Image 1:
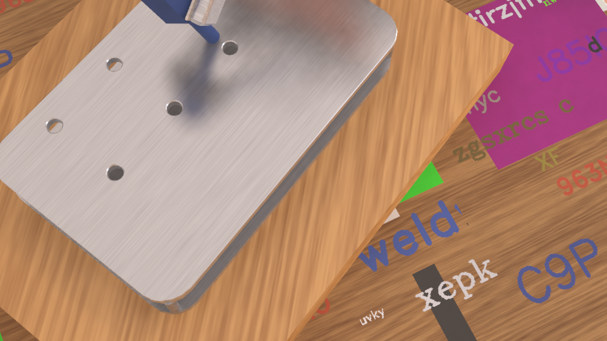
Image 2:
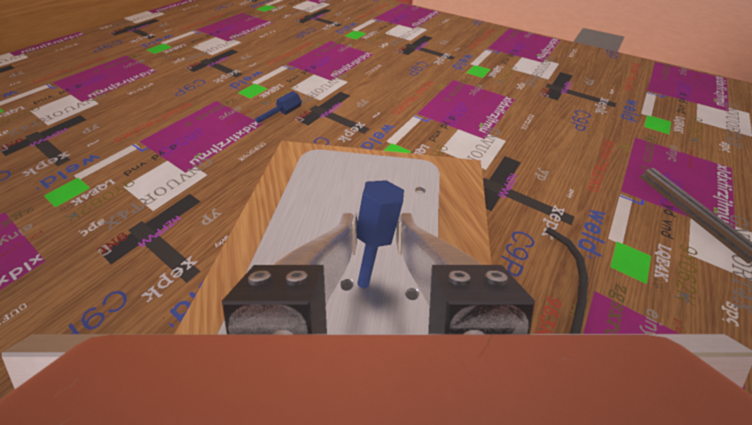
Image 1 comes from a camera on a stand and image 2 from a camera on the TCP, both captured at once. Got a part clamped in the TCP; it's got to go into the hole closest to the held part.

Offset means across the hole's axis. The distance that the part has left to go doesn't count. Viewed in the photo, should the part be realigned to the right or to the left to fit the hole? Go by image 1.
Right
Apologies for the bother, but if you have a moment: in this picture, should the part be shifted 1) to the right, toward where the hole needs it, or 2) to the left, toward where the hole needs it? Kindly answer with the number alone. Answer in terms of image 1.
1
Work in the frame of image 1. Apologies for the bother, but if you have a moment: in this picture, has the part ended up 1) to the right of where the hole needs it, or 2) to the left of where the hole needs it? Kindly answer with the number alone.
2
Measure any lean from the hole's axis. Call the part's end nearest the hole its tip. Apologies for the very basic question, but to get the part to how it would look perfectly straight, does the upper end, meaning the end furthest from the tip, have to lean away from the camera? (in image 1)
Yes
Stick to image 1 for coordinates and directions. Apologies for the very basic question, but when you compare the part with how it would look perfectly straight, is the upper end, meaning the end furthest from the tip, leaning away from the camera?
No
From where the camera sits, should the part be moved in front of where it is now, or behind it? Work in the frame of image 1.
in front
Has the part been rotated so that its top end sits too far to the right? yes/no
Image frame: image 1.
no
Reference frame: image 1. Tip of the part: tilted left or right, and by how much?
Right by 17°
